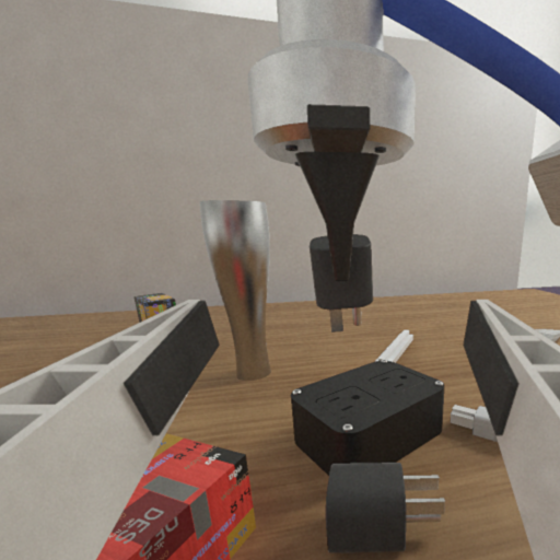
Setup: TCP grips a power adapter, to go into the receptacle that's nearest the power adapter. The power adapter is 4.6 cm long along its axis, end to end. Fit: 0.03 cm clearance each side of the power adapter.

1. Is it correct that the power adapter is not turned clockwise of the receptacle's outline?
No
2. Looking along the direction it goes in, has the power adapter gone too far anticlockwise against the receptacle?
No
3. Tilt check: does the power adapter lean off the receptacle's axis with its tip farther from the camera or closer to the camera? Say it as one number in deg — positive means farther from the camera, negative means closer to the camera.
12
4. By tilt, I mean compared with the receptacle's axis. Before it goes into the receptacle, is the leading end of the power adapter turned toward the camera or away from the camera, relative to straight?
away
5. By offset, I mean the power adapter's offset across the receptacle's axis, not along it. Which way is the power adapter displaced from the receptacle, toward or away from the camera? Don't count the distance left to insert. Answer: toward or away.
away
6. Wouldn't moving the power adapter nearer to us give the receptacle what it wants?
Yes
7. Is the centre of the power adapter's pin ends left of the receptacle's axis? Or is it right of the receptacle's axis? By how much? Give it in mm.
right, 1 mm
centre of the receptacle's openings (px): (347, 400)
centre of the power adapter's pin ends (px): (346, 325)
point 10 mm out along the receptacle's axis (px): (347, 384)
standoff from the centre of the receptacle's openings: 43 mm
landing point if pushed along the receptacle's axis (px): (349, 396)
